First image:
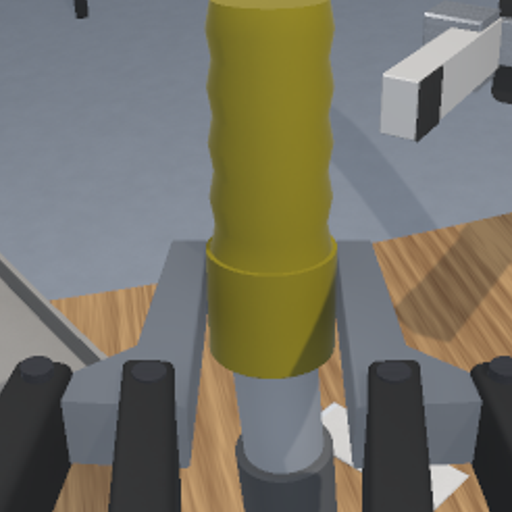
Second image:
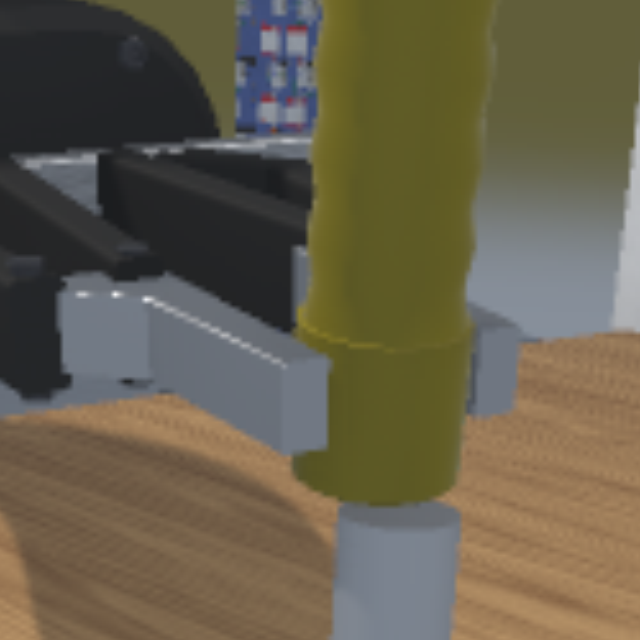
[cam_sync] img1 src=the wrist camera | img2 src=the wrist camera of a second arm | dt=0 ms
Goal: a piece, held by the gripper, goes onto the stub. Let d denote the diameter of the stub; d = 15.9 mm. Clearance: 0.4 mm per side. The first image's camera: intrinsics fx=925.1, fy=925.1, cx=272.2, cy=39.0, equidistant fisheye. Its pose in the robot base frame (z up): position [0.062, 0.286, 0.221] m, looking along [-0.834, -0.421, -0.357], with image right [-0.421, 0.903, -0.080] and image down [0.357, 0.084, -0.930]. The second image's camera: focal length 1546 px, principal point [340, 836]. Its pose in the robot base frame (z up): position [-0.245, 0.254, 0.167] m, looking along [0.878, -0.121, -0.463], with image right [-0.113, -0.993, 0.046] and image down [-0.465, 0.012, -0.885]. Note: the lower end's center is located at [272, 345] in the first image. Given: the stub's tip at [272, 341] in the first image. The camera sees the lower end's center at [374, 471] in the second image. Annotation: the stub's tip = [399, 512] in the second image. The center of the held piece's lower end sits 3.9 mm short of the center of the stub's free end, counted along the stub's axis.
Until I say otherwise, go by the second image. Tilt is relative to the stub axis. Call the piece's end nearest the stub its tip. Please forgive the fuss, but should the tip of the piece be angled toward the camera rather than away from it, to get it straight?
Yes
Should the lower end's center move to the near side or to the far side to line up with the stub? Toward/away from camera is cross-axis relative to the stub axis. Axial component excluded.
Near side
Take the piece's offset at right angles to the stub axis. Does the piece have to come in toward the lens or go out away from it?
in
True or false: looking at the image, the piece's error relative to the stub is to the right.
False
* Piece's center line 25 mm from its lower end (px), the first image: [271, 216]
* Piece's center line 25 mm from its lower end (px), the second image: [388, 273]
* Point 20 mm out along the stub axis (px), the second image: [409, 350]
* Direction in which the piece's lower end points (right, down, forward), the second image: [-0.05, 0.80, 0.59]
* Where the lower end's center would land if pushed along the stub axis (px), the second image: [372, 500]
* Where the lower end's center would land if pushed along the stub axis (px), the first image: [273, 362]
